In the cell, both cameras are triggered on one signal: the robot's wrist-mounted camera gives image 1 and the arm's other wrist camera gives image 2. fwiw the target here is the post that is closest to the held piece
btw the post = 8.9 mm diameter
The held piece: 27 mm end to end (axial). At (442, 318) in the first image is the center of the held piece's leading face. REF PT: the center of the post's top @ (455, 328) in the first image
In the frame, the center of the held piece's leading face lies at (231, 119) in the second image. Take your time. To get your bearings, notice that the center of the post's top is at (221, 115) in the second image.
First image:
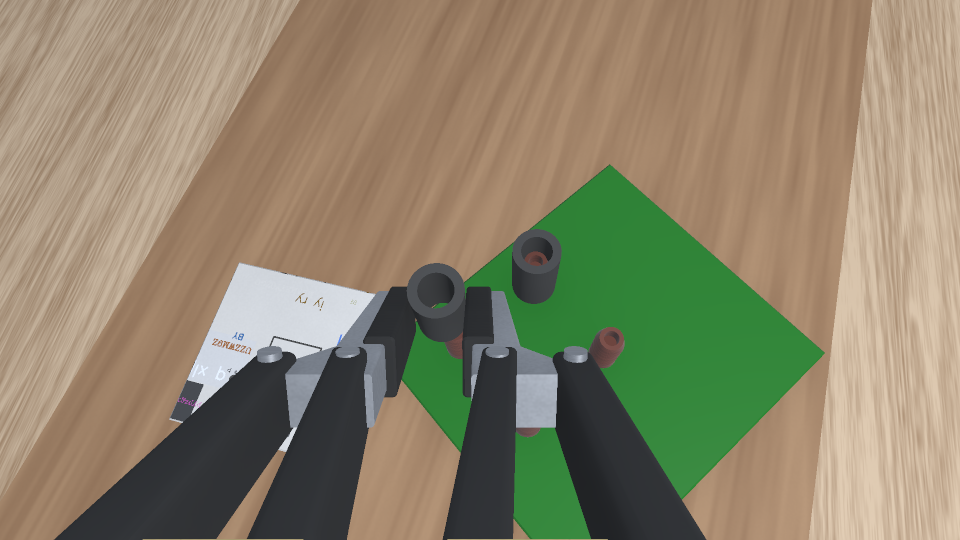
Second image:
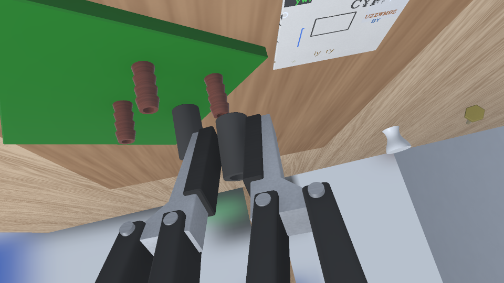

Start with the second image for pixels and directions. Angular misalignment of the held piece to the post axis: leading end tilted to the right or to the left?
Right
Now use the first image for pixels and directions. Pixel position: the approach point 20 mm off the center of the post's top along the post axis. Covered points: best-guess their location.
(448, 306)
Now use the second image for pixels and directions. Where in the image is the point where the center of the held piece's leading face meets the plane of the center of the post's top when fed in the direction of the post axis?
(230, 115)
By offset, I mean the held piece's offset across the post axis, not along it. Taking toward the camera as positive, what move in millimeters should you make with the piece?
2 mm
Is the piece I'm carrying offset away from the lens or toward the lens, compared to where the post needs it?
It's offset away from the lens.
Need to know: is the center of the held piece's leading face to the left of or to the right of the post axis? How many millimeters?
Right, 4 mm
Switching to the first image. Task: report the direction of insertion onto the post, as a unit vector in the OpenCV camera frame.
[0.05, 0.38, 0.92]
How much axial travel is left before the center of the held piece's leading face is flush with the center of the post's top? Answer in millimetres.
2 mm
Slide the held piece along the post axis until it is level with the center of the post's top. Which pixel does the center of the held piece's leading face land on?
(443, 320)
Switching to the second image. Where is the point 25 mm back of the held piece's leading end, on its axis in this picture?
(239, 172)
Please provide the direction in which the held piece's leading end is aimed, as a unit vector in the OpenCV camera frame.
[-0.16, -0.93, 0.33]
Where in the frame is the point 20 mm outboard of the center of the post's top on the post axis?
(230, 157)
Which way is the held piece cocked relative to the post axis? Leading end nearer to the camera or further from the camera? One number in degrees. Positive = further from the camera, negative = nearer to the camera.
2
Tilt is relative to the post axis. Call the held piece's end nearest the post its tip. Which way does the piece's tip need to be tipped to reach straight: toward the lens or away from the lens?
Toward the lens, by 2°.
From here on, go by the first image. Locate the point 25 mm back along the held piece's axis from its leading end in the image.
(436, 292)
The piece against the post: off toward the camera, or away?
away
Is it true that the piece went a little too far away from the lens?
Yes
